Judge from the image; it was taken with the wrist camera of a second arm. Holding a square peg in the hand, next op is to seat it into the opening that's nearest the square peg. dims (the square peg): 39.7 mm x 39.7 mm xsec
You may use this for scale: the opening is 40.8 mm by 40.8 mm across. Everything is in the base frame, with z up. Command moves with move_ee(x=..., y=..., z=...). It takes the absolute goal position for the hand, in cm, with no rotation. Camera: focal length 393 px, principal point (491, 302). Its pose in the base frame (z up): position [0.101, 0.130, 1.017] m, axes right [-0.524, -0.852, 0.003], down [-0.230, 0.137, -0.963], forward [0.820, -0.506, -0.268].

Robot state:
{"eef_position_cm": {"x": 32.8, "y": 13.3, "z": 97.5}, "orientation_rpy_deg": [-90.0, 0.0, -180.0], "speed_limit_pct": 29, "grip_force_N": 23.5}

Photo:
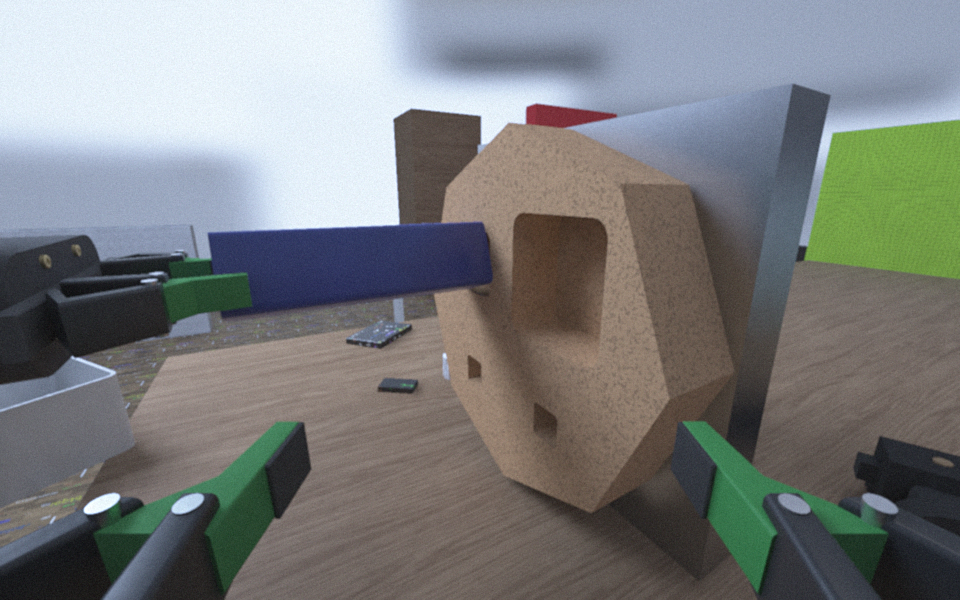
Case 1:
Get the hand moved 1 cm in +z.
move_ee(x=32.8, y=13.3, z=98.5)
